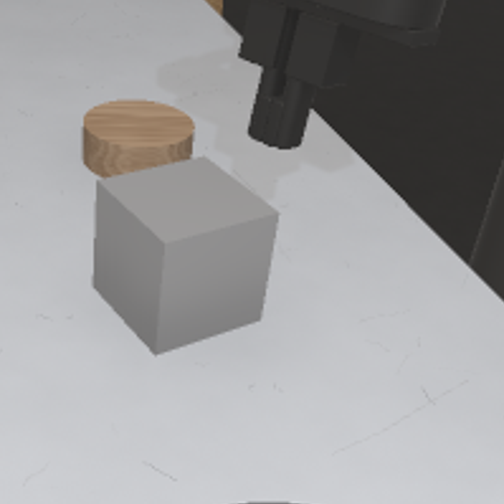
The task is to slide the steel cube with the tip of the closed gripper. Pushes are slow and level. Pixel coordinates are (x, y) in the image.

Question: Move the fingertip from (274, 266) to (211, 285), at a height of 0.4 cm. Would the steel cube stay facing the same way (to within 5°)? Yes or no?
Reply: Yes
